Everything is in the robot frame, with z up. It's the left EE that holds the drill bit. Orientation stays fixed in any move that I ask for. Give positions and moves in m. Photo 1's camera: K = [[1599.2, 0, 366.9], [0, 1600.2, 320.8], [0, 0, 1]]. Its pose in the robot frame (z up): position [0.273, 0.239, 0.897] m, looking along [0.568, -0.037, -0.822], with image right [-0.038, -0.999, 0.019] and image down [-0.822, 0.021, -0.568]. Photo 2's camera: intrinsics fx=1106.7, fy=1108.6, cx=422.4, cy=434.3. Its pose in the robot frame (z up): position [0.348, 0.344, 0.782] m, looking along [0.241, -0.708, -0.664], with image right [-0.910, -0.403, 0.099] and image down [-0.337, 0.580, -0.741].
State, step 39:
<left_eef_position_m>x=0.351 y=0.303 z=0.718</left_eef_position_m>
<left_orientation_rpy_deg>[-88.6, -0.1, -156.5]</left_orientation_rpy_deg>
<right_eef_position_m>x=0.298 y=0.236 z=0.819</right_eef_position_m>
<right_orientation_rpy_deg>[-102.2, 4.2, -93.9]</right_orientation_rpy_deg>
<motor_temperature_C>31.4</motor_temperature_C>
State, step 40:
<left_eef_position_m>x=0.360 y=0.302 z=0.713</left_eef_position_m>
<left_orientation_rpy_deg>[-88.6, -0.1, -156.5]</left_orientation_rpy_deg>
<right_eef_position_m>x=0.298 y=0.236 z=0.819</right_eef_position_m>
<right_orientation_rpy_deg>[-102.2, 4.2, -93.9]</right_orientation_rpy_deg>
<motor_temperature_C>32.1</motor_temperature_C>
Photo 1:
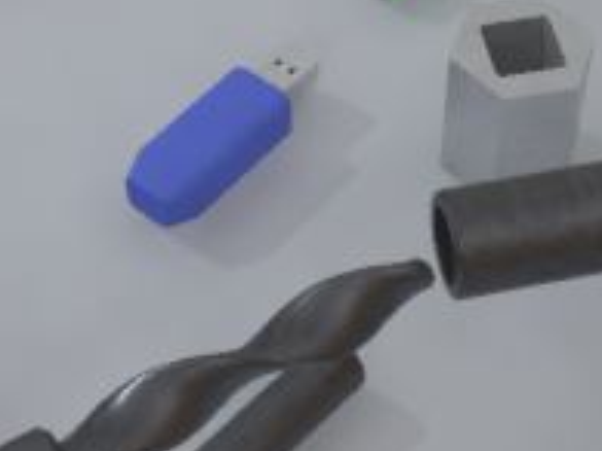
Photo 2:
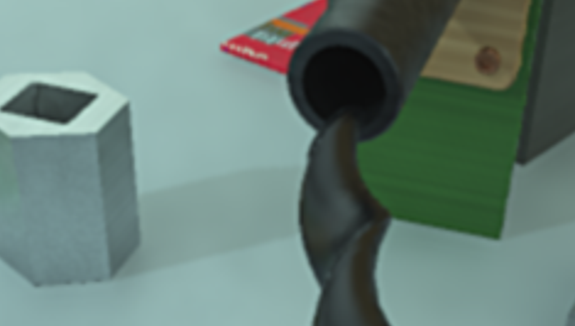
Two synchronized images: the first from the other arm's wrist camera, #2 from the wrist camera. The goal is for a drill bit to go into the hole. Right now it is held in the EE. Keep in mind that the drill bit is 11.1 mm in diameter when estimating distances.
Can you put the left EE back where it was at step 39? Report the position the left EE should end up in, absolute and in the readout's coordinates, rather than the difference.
x=0.351 y=0.303 z=0.718
